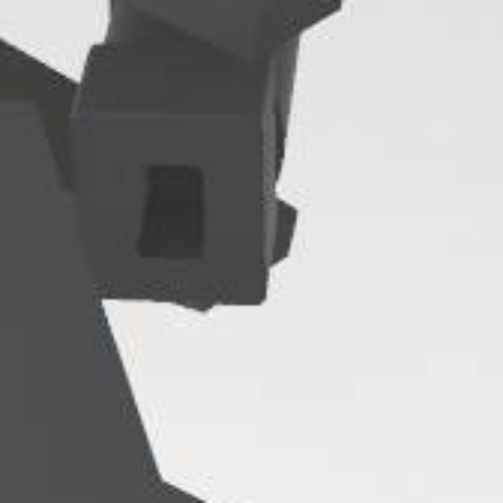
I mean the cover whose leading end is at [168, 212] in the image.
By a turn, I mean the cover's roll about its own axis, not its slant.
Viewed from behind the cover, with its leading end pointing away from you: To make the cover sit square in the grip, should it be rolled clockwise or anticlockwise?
Anticlockwise
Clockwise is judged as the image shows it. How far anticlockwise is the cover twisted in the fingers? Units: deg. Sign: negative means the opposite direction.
10
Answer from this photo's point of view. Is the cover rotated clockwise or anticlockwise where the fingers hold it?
Anticlockwise
